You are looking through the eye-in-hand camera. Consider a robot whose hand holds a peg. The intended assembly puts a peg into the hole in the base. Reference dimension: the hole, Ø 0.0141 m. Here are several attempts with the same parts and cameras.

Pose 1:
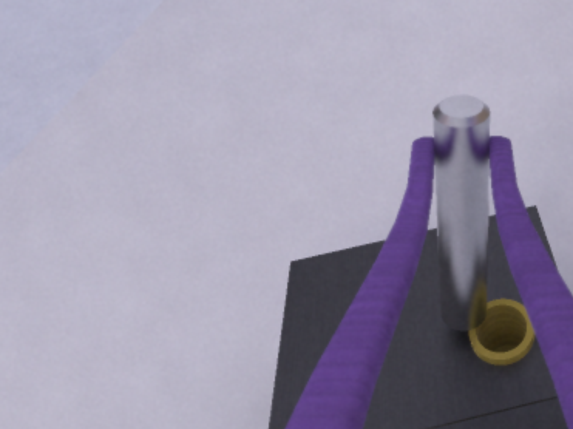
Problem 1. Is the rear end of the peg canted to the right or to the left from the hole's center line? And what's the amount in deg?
10° right

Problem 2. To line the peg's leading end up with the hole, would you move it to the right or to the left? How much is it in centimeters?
0.91 cm right
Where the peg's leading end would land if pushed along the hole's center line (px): (464, 317)

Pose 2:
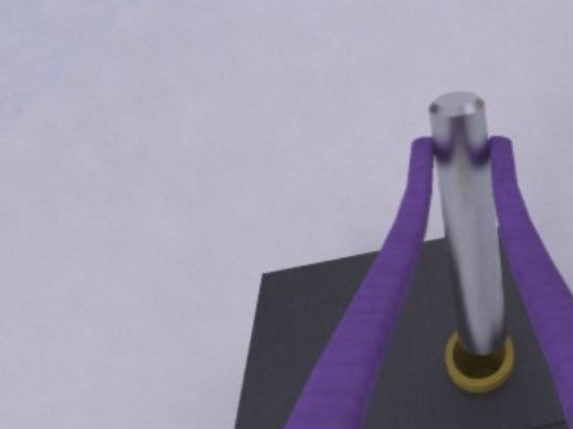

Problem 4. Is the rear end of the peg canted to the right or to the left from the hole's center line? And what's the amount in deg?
3° right

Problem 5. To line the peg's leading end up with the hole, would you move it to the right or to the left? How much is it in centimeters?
0.16 cm left
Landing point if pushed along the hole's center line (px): (483, 343)

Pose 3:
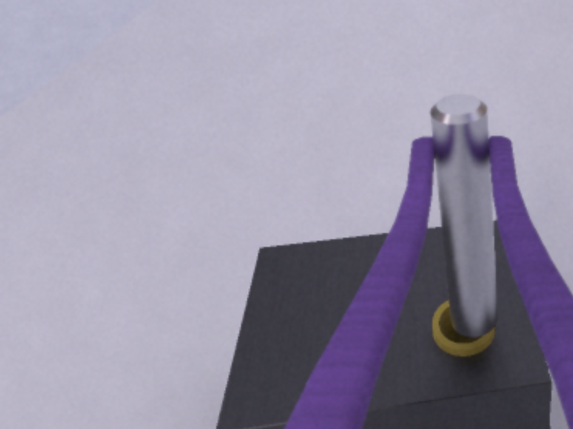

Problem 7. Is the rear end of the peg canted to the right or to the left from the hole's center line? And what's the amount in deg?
2° left

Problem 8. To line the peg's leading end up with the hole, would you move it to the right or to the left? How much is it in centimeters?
0.30 cm left
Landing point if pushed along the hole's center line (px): (474, 330)

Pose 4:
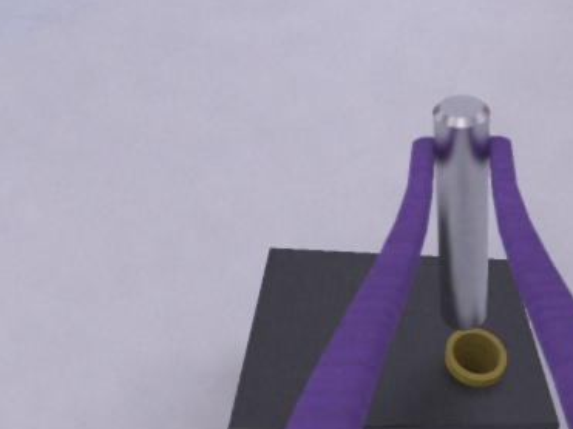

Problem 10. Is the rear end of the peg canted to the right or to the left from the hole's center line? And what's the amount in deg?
10° left

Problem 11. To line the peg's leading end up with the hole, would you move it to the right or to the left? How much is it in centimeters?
0.63 cm right
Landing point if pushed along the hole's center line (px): (454, 349)

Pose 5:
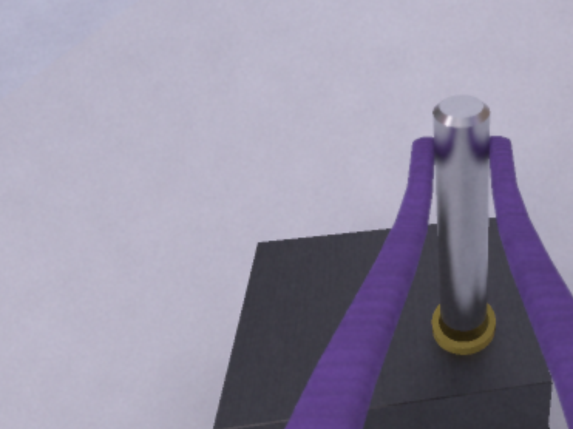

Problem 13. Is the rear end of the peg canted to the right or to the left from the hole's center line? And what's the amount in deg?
0°

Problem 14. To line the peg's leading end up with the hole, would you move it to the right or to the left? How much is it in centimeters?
0.00 cm
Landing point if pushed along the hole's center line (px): (463, 320)

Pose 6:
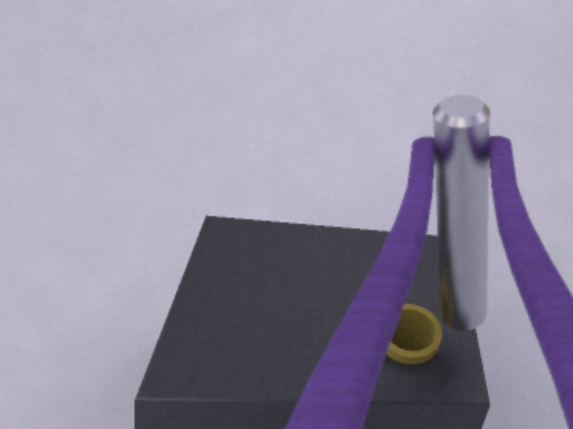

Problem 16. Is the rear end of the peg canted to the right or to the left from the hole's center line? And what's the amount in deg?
13° left

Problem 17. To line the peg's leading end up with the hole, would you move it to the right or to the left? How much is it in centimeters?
1.30 cm left
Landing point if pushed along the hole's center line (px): (457, 332)

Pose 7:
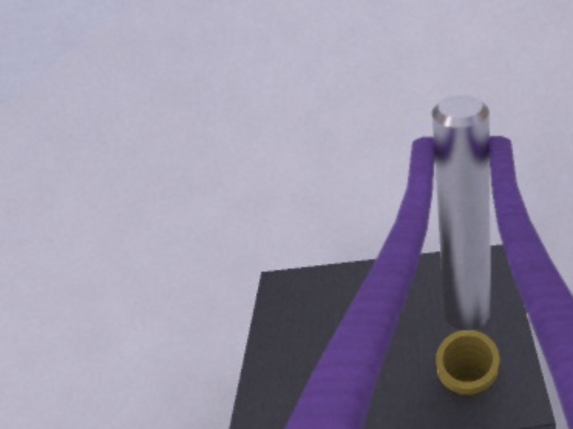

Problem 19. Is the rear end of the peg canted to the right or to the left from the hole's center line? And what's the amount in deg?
1° left
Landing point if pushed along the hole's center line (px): (467, 342)

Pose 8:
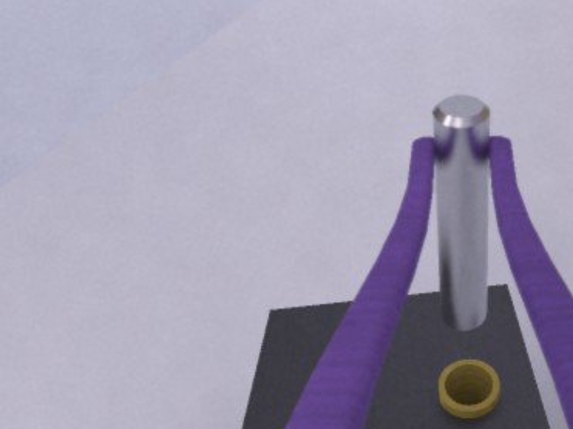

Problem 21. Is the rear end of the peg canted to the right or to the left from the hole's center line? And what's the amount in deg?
0°

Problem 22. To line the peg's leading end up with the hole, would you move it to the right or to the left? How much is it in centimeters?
0.12 cm right
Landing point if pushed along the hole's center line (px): (464, 380)
